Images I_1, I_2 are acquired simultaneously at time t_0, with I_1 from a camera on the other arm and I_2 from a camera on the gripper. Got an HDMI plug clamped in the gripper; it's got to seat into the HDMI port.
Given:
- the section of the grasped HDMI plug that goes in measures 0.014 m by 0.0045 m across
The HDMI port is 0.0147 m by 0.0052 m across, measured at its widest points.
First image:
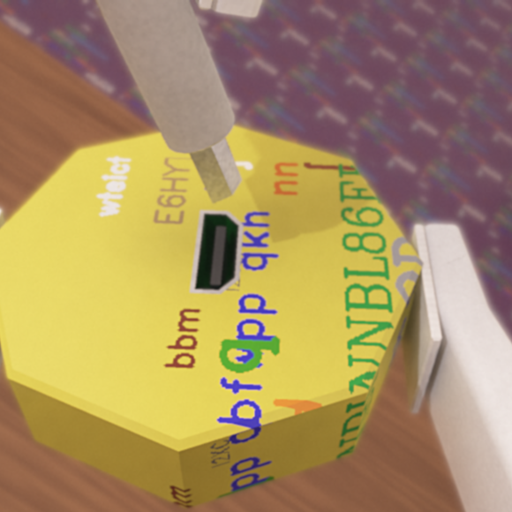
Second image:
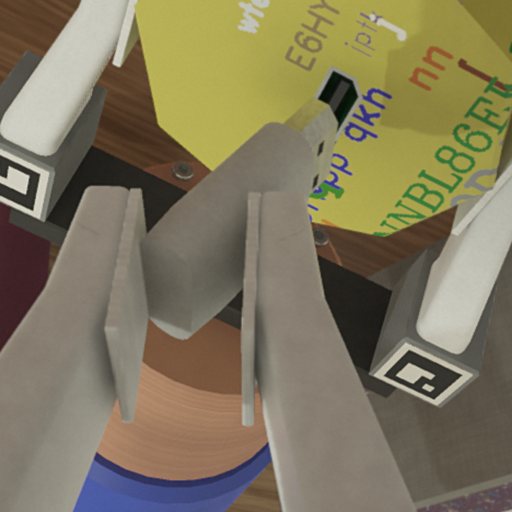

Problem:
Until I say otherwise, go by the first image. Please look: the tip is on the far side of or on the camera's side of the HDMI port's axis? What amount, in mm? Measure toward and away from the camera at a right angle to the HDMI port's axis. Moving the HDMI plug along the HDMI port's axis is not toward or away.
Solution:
4.4 mm to the far side
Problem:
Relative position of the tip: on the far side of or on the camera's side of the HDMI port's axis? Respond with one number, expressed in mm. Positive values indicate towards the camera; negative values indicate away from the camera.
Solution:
-4.4
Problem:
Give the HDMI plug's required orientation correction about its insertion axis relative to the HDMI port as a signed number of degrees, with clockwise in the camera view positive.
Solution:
16.7°
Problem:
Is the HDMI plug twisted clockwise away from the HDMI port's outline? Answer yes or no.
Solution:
No
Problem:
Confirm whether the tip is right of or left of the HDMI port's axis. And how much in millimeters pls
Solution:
0.4 mm right
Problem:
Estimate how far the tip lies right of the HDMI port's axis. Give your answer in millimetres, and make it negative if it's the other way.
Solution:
0.4
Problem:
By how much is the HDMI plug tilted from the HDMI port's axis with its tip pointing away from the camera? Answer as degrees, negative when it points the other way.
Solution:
-1.3
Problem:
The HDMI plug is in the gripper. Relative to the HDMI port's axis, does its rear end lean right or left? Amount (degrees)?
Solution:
17.8 deg left
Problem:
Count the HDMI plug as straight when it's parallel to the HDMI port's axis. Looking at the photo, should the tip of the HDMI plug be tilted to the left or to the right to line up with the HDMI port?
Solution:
To the left.
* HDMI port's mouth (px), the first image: (218, 250)
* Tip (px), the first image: (218, 166)
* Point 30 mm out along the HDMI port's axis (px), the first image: (210, 52)
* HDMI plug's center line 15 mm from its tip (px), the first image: (175, 67)
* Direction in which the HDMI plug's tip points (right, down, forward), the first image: [0.30, 0.61, 0.74]
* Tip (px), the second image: (321, 142)
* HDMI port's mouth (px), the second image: (330, 110)
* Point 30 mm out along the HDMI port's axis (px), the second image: (270, 258)
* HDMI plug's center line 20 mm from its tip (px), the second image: (237, 221)
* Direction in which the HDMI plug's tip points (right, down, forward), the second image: [0.56, -0.63, 0.55]
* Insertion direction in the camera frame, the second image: [0.29, -0.79, 0.54]
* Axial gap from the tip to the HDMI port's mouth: 11.1 mm
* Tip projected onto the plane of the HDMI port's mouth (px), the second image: (341, 91)
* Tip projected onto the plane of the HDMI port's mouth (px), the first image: (220, 227)
